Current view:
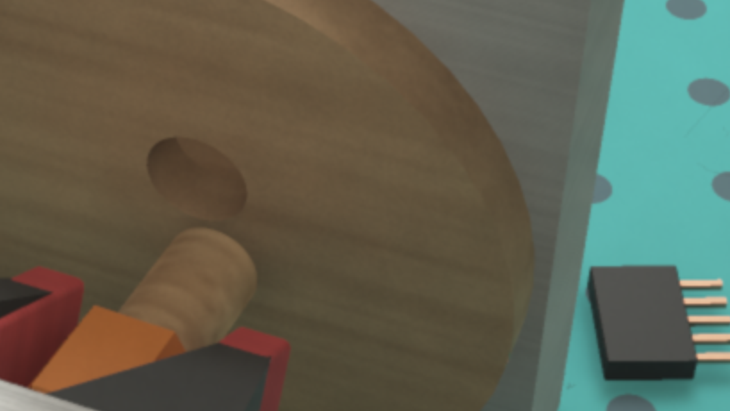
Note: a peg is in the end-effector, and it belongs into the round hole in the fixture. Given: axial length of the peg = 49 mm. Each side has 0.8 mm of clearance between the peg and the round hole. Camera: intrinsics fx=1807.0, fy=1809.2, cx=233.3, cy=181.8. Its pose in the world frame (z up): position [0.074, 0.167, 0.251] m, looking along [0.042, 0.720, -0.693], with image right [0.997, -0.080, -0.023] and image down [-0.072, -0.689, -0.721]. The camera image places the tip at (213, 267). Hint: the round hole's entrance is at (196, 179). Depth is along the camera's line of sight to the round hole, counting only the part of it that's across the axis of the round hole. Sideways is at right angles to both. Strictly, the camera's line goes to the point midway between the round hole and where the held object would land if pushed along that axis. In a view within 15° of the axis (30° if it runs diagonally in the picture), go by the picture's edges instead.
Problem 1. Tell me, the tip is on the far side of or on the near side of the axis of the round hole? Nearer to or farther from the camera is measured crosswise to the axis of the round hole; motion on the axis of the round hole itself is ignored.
Far side

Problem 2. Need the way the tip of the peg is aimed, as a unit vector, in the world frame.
[0.48, 0.87, -0.12]

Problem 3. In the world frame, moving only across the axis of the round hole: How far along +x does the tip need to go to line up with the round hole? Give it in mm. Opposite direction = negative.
-3.6

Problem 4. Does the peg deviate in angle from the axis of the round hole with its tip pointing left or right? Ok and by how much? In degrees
4° right

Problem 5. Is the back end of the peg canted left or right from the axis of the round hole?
Left

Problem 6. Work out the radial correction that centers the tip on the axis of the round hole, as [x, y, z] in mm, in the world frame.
[-3.6, 1.8, 15.8]

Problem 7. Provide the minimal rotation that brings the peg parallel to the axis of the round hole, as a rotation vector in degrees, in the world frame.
[6, -3, 2]

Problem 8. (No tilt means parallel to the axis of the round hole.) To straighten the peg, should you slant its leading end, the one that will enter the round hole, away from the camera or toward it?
toward

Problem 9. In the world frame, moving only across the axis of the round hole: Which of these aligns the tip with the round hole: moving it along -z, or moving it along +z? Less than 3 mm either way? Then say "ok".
+z
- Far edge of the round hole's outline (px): (179, 209)
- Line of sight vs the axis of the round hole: 49°
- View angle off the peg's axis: 46°
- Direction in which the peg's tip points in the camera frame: [0.41, -0.54, 0.73]
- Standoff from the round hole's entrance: 3.8 mm
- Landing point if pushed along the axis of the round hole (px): (221, 252)
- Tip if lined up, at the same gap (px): (187, 194)
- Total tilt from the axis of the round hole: 7°
